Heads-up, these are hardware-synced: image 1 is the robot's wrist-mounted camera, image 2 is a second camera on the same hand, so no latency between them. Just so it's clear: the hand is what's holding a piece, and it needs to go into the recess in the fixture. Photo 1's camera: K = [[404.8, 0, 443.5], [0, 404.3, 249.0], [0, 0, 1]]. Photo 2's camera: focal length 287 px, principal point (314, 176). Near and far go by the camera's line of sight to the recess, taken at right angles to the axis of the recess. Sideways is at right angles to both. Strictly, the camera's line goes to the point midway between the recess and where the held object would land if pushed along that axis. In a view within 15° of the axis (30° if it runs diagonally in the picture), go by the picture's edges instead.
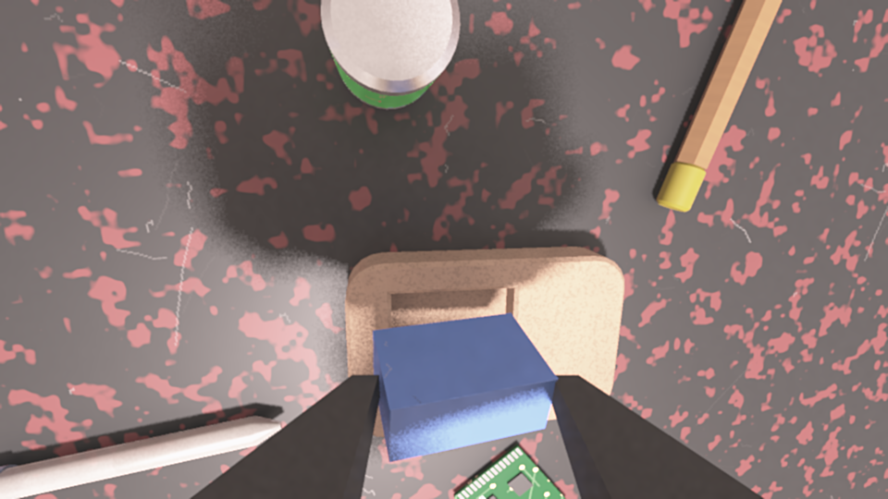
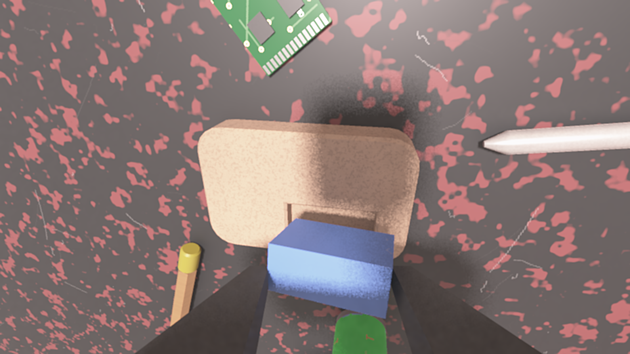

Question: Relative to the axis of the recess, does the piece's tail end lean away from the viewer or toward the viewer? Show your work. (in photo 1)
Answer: If it were straight, the piece would be seen about 28° from end-on
It's seen about 44° from end-on
Its tail end leans 44 - 28 = 16° away from the viewer, so its leading end points toward the viewer
Final answer: away
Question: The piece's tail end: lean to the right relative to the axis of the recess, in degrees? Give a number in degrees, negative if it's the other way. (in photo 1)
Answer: 1
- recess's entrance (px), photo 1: (454, 318)
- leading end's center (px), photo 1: (443, 344)
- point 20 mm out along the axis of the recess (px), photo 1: (470, 348)
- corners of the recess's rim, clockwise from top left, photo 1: (391, 295), (516, 289), (513, 339), (392, 347)
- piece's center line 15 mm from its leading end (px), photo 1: (460, 386)
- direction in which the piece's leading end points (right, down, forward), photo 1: [-0.28, -0.46, 0.84]
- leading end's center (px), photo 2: (341, 245)
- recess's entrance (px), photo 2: (330, 225)
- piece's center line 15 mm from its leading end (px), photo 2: (332, 264)
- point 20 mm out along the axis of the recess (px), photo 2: (323, 257)
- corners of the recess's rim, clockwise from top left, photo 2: (286, 204), (377, 214), (373, 246), (287, 236)
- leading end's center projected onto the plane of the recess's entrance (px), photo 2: (344, 224)
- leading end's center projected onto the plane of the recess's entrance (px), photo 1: (435, 323)
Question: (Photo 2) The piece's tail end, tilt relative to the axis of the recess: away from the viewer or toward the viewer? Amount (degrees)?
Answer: 14° toward
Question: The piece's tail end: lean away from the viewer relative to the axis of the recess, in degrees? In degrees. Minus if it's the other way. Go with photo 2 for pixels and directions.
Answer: -14
